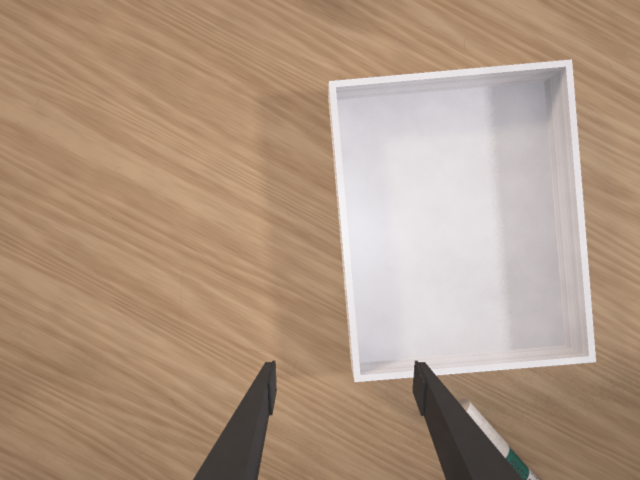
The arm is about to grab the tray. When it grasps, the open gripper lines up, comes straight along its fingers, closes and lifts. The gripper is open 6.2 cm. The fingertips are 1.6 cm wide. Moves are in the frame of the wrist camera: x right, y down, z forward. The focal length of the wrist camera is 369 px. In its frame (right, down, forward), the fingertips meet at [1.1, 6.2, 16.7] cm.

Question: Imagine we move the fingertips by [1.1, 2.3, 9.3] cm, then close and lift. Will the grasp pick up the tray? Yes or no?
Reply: No
